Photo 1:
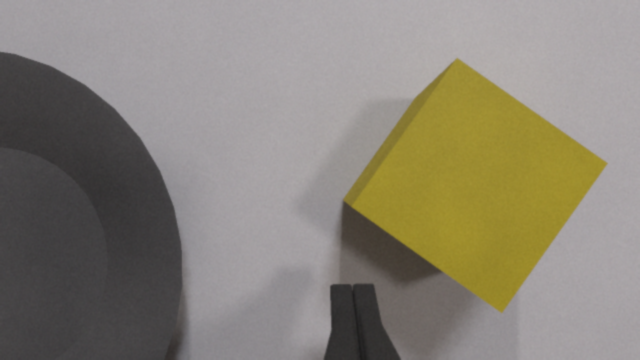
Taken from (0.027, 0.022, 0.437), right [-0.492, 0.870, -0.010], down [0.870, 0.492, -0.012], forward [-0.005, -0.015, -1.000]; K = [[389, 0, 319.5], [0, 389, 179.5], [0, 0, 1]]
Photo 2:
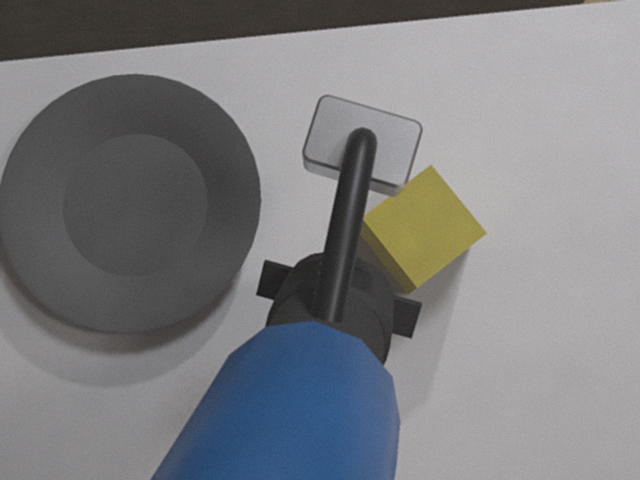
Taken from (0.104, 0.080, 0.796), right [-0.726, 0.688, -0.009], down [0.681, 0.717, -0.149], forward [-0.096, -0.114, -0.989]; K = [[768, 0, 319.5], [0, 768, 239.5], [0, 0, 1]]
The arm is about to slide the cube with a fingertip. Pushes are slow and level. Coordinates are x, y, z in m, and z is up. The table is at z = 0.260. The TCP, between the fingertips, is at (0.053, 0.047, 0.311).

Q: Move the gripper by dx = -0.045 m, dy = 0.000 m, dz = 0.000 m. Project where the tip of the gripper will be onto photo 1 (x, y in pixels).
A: (420, 174)

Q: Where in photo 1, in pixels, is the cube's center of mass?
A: (449, 184)

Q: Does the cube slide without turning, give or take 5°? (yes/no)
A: no

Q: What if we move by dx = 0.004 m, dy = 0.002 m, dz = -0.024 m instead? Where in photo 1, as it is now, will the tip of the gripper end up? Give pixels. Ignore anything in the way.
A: (345, 288)

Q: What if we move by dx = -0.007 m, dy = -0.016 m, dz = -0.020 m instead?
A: (319, 242)

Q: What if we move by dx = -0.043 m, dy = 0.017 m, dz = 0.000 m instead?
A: (463, 204)

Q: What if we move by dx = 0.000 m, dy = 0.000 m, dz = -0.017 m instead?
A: (348, 281)

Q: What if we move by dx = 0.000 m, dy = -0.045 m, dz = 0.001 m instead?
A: (229, 224)

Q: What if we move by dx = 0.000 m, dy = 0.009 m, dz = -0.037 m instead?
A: (365, 280)

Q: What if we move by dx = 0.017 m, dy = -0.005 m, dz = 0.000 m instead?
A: (312, 334)
